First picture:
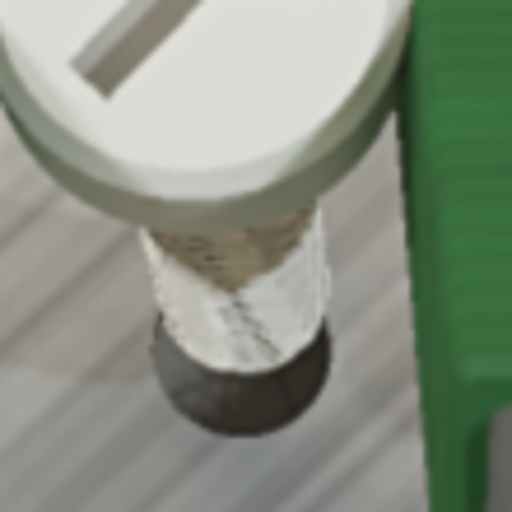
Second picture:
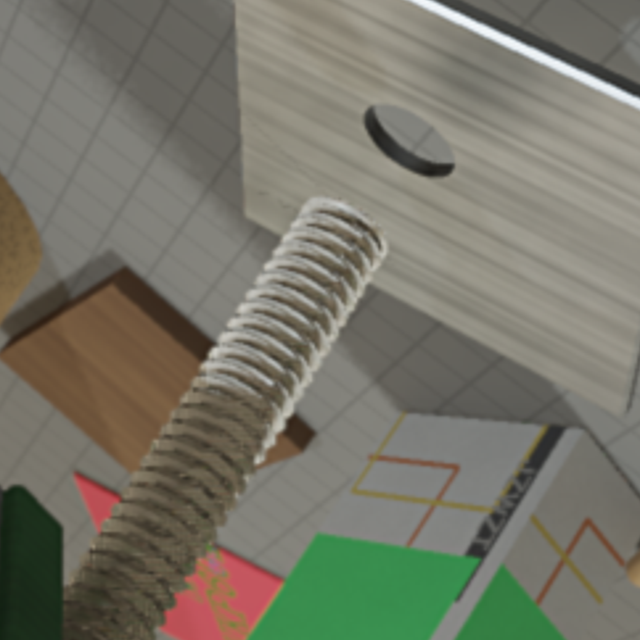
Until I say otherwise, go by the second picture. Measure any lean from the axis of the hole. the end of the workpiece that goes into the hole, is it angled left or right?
left

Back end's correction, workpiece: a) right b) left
b

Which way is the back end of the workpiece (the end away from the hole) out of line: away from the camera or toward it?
Toward it

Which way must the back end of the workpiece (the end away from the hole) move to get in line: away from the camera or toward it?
Away from the camera
